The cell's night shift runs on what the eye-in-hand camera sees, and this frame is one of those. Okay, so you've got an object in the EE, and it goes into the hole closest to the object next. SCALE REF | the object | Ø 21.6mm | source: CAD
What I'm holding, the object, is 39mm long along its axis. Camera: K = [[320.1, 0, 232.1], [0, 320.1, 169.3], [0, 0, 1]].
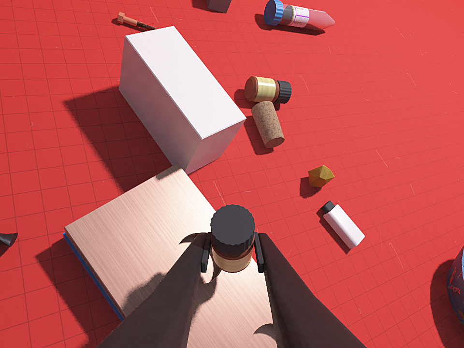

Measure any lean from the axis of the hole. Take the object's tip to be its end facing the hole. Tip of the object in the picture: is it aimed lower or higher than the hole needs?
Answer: lower

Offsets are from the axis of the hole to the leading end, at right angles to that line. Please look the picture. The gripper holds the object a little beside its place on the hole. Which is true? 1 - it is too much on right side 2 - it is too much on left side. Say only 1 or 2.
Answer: 1

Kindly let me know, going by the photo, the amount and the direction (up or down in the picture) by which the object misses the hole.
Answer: Down, 1.3 mm

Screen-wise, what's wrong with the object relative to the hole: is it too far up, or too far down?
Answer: It's too far down on the screen.

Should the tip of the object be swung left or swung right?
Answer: It should be swung left.

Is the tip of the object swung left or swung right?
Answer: It's swung right.

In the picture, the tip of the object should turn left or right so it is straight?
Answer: left
